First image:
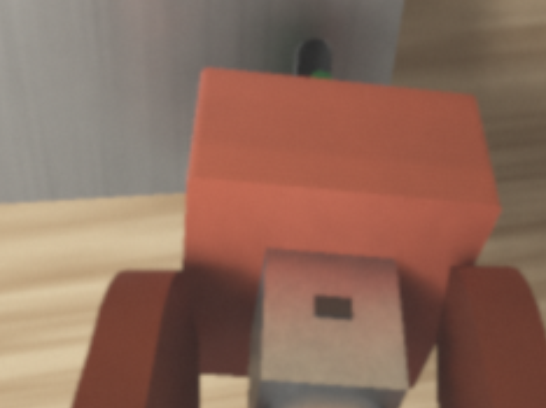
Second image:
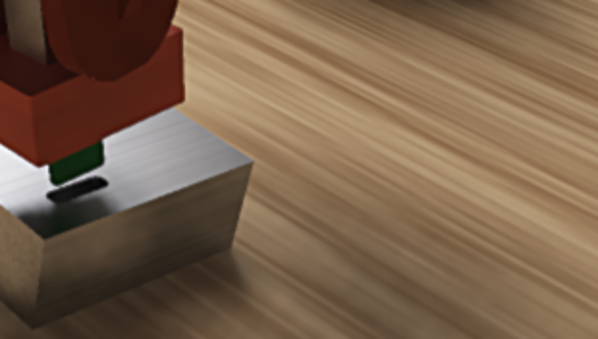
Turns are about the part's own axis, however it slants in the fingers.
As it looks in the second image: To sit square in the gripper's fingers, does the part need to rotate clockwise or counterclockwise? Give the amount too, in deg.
9° counterclockwise

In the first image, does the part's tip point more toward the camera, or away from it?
Away

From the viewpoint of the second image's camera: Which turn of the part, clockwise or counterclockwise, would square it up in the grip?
Counterclockwise

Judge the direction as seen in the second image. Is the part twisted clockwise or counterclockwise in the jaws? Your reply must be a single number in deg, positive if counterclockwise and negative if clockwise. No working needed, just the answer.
-9

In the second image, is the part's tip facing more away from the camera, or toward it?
Away

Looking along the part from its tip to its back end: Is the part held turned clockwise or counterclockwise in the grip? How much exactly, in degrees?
9° counterclockwise
